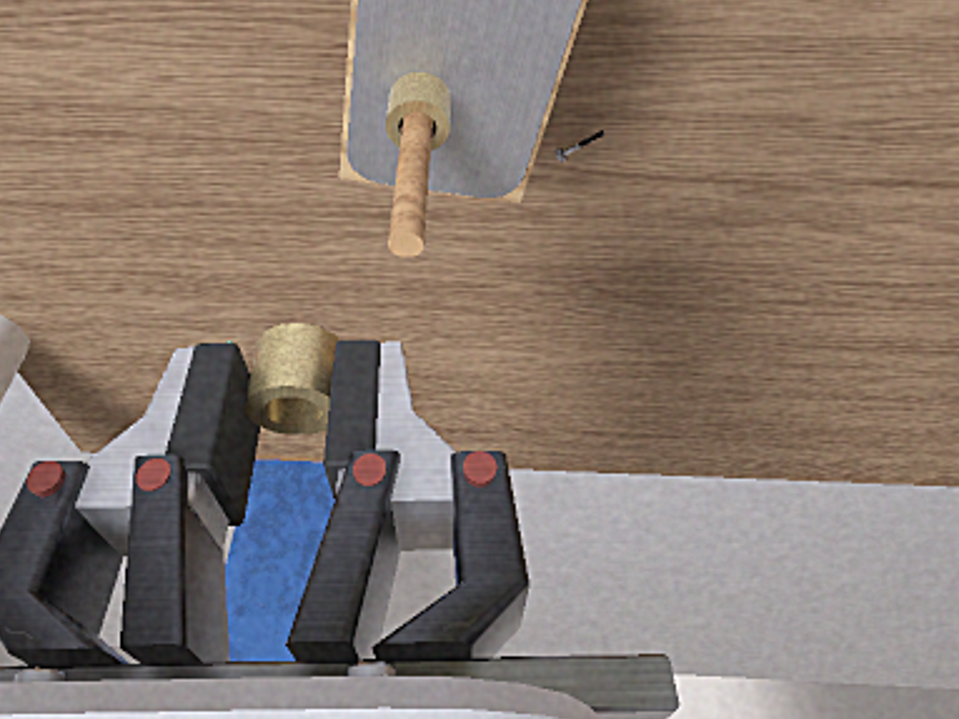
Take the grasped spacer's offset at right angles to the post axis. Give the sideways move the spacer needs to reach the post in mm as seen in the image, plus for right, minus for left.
+16.6 mm
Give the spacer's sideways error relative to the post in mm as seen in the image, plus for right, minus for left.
-16.6 mm
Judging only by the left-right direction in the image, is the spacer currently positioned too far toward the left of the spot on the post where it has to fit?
Yes
